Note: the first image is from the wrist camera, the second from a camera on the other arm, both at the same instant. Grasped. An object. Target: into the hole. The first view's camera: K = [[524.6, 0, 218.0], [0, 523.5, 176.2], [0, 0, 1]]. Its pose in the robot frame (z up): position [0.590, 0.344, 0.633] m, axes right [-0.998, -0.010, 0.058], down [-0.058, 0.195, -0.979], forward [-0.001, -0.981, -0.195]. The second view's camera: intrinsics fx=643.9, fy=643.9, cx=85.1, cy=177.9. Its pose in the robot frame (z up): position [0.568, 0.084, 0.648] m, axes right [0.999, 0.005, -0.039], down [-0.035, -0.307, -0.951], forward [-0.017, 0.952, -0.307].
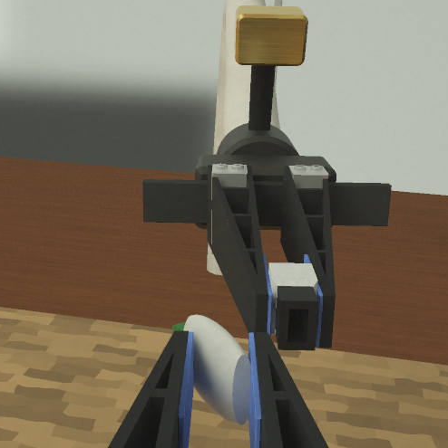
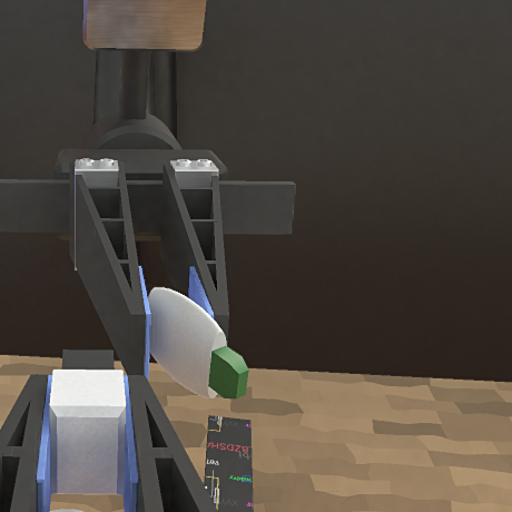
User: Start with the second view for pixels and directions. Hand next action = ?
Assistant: Swing the object's back end 31° to the right and 13° further from the camera, pivoting on its tip. Shift the object 33.3 mm to the left and 9.1 mm nearer to the camera. Then slide it straight in.
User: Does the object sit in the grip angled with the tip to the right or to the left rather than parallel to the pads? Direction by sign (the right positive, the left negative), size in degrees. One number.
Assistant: 33
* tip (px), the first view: x=177, y=334
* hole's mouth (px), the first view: x=297, y=325
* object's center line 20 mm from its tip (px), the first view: x=214, y=366
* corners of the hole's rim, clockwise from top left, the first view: x=289, y=309, x=308, y=309, x=306, y=342, x=287, y=342
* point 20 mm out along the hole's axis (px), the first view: x=308, y=368
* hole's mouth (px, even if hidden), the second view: x=87, y=382
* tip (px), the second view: x=242, y=384
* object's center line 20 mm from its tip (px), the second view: x=183, y=341
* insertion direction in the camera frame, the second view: [-0.01, 0.25, -0.97]
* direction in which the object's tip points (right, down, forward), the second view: [0.54, 0.28, -0.79]
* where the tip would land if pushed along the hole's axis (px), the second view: x=245, y=391
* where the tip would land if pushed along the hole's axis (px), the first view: x=178, y=329
